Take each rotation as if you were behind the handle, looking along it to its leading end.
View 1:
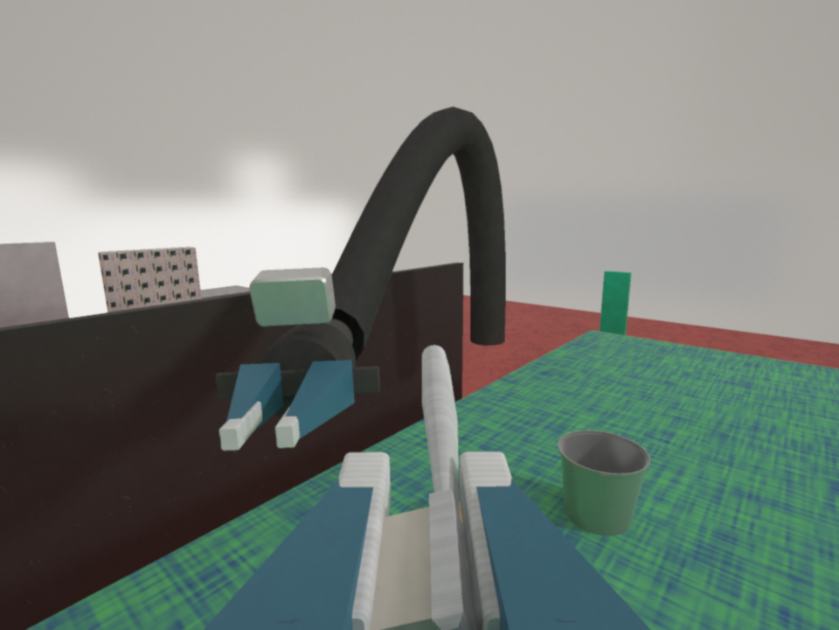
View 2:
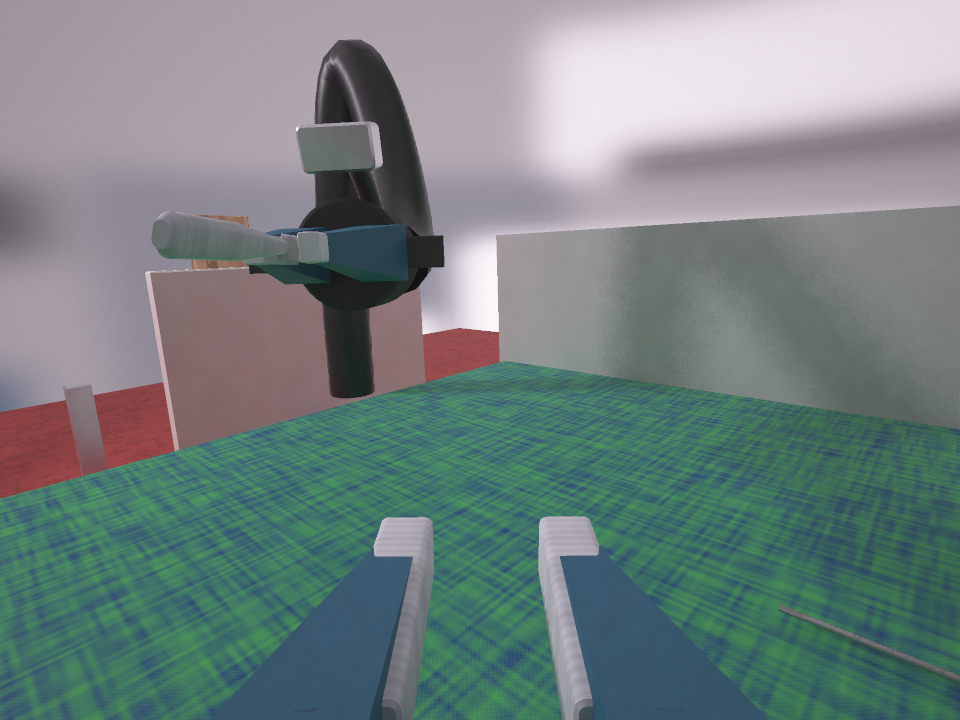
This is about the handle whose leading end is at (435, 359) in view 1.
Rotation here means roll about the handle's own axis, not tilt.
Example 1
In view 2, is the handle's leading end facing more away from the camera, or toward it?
Toward
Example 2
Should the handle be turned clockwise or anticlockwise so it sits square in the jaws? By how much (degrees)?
15.4° clockwise
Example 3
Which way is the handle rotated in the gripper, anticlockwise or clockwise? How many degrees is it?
15.4° anticlockwise
